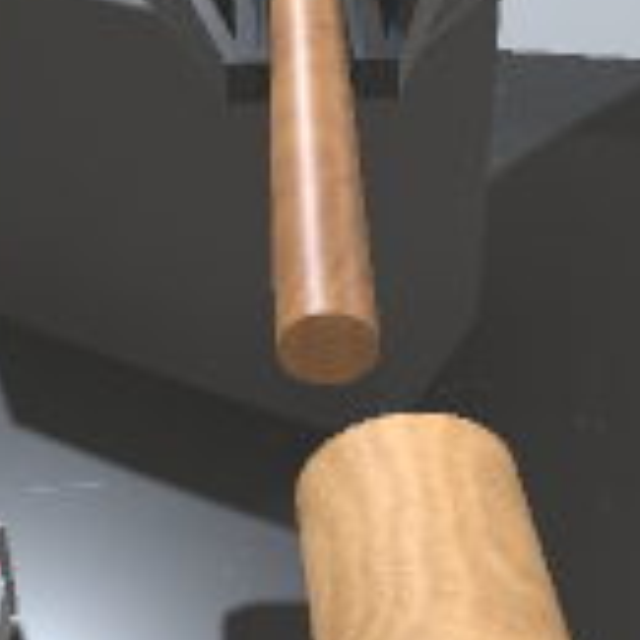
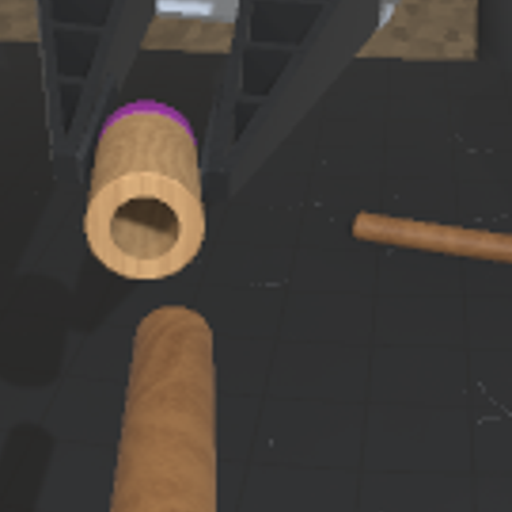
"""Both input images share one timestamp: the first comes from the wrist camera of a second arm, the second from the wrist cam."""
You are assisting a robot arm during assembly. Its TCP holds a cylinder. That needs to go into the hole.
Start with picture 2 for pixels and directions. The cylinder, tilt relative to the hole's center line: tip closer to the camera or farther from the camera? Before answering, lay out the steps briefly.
If it were straight, the cylinder would be seen about 30° from end-on
It's seen about 25° from end-on
Its rear end leans 30 - 25 = 5° closer to the camera, so its tip points farther from the camera
Answer: Farther
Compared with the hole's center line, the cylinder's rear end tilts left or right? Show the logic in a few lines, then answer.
Tip at [174, 338]
30 mm back along its center line: [167, 449]
If it were straight, that would be at [179, 468]
The difference has a component of 11.6 px left
At about 9.14 px/mm, that's 11.6 / 9.14 = 1.3 mm
Its rear end leans asin(1.3 / 30) = 2° that way, so its tip points right
Answer: Left
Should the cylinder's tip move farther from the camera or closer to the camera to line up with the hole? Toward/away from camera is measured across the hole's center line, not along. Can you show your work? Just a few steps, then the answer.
Picture 2: tip at [174, 338], hole at [144, 228]
Picture 1: tip at [328, 356], hole at [406, 488]
Let g be the gap along the axis, d the offset away from picture 2's camera, and s the offset to the right in picture 2
s ≈ 4.1 mm
In picture 2 it looks 15.2 mm out along the axis: 0.41 g + 0.91 d - 0.03 s = 15.2
In picture 1 it looks 14.7 mm out along the axis: 0.72 g - 0.69 d + 0.12 s = 14.7
Solving: g = 25.1 mm, d = 5.6 mm
Answer: Closer
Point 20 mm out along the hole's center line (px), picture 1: [376, 343]
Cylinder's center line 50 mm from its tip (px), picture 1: [310, 84]
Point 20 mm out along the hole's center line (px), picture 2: [143, 286]
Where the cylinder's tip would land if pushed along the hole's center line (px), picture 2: [171, 260]
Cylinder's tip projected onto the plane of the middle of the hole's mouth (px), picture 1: [357, 535]
